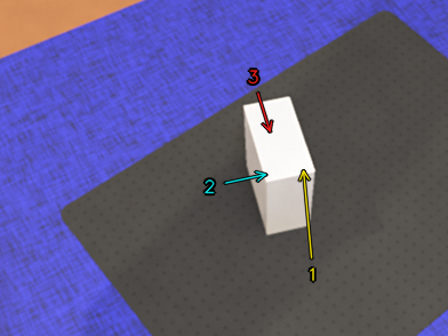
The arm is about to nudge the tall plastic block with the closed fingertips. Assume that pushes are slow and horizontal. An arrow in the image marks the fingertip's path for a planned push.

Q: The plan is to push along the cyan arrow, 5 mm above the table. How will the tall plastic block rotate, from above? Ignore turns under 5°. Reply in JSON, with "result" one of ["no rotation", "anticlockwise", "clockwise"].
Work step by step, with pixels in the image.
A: The push goes from [225, 183] to [265, 174].
In the image, it goes mostly right.
The center of mass is at [277, 167]. Projected to the push's height, it's at [277, 191].
The push's line passes above the center of mass.
Pushing right, above the center of mass, turns it clockwise.
Answer: {"result": "clockwise"}
